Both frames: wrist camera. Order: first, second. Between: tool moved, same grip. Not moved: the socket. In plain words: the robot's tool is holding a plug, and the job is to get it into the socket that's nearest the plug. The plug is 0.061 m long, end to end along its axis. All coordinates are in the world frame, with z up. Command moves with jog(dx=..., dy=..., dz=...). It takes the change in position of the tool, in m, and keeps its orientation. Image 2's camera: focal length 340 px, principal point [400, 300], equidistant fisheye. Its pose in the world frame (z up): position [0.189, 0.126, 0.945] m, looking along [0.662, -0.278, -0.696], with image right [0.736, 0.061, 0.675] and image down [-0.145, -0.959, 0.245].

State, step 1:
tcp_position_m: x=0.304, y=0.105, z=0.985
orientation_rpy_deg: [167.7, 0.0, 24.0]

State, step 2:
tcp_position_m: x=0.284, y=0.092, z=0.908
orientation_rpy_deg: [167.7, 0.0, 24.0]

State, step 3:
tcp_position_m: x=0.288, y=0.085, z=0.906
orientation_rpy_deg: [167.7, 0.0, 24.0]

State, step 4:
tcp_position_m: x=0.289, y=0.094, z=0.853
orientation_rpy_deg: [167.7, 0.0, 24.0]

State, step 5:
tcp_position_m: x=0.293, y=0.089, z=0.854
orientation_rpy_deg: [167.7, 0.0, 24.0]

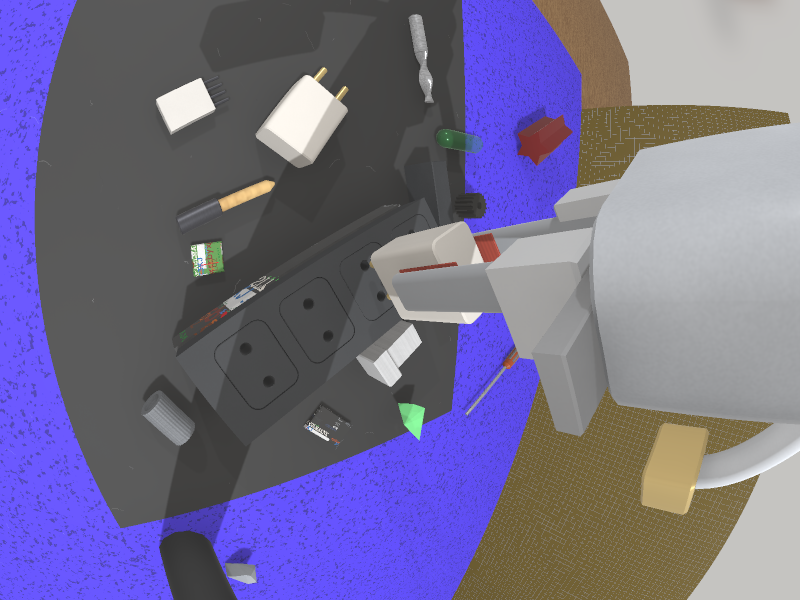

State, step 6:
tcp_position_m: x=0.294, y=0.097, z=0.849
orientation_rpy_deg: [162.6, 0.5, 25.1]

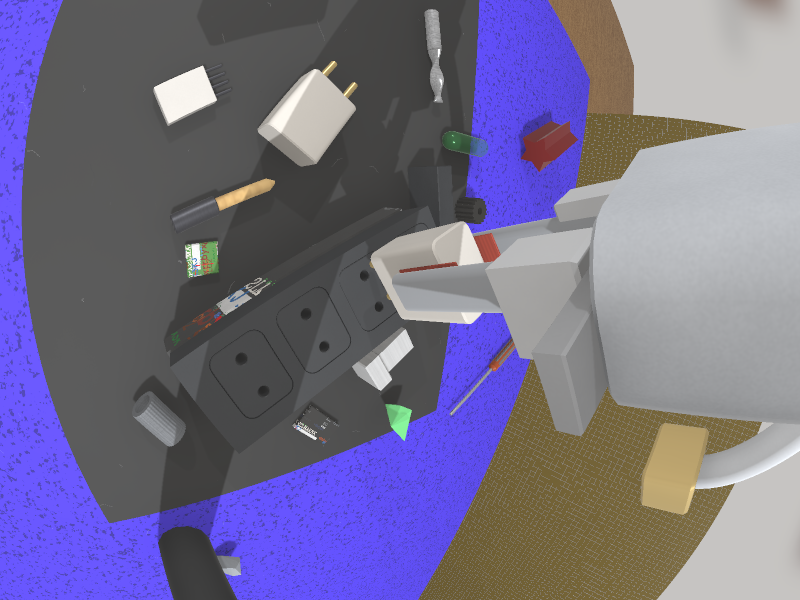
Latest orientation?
[162.6, 0.5, 25.1]
